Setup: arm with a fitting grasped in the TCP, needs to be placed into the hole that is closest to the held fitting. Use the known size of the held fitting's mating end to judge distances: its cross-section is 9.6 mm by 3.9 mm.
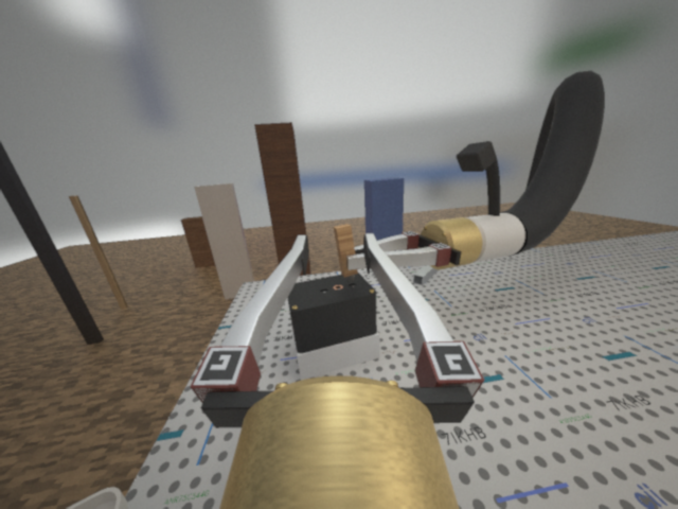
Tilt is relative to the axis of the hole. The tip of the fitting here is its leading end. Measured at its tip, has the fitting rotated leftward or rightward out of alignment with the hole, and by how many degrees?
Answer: Rightward, 5.2°
